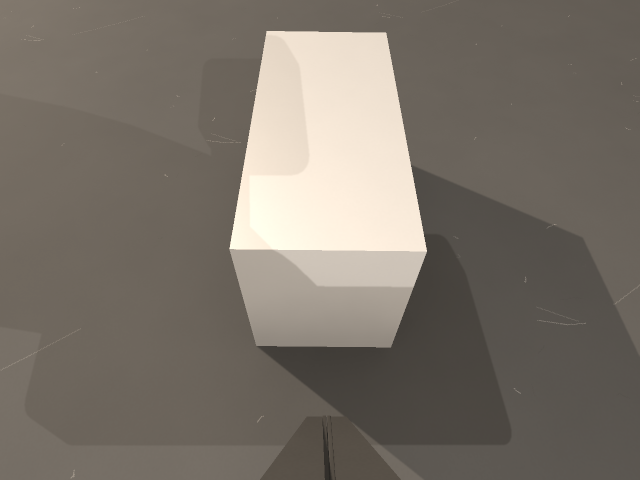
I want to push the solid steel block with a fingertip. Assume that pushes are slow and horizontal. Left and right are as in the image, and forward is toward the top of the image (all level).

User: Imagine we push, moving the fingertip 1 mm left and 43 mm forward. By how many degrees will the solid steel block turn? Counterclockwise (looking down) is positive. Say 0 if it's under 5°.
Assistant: 0

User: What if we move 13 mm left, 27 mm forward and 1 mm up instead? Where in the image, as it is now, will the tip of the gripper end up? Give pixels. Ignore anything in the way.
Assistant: [286, 335]

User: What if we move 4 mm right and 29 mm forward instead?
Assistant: [336, 330]
